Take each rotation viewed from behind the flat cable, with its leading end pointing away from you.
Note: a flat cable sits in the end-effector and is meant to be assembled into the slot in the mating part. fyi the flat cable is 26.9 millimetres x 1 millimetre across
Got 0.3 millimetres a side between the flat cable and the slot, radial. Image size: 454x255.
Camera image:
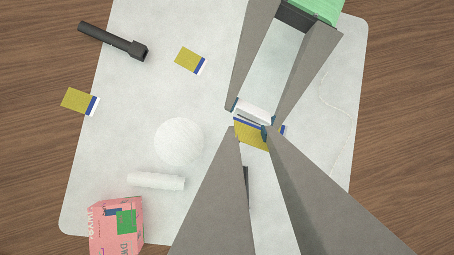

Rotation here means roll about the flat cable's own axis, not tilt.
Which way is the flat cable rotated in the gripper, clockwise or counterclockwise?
clockwise
